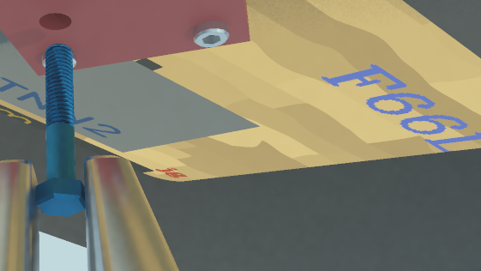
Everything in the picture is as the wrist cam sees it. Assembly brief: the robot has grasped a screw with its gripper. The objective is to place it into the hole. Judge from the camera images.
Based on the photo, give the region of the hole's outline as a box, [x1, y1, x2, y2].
[39, 13, 71, 30]

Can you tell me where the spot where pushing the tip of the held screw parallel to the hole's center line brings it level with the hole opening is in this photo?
[58, 25]

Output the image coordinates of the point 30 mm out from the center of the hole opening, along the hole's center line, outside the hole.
[62, 223]

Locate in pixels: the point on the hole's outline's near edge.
[55, 13]

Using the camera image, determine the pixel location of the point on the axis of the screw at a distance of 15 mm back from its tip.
[60, 142]

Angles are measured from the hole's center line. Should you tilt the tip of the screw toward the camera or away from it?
toward

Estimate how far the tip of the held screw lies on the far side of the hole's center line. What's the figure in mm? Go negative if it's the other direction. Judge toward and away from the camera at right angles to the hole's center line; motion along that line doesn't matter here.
1.0

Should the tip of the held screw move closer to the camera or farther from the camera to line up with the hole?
Closer

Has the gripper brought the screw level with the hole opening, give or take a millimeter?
No

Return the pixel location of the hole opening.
[55, 21]

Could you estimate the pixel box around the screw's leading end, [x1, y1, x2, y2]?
[44, 42, 72, 60]

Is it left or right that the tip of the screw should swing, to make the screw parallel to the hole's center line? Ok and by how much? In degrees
0.8 degrees left

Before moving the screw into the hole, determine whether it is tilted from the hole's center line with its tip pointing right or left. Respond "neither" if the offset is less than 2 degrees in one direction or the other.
neither

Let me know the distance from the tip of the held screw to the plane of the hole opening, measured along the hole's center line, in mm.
4.2
